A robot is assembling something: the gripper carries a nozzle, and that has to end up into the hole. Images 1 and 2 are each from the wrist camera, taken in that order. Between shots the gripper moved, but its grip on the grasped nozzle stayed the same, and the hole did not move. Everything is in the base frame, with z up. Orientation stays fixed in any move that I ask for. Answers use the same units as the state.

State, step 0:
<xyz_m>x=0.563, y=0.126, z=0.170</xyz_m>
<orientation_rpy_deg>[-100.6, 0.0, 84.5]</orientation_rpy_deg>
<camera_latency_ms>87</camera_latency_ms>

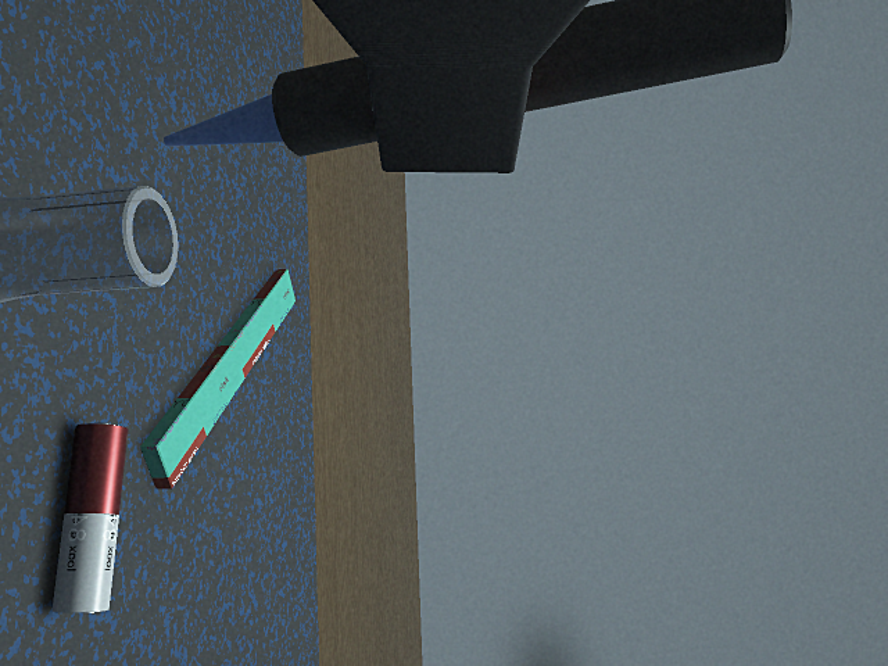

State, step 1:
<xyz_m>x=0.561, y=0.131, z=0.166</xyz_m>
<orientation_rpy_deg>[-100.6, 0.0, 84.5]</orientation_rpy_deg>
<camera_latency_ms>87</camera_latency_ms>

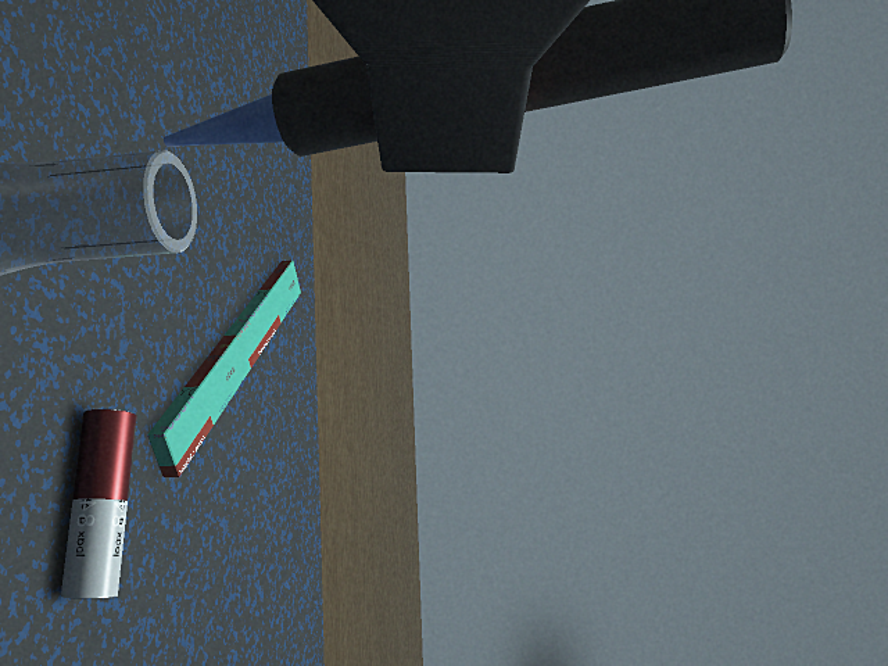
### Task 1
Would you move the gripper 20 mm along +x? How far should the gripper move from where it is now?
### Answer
x=0.020, y=0.000, z=0.000
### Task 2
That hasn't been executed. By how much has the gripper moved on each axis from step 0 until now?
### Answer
x=-0.002, y=0.005, z=-0.004
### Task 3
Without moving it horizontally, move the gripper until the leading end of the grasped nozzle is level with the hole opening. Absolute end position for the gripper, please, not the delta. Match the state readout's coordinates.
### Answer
x=0.561, y=0.131, z=0.166
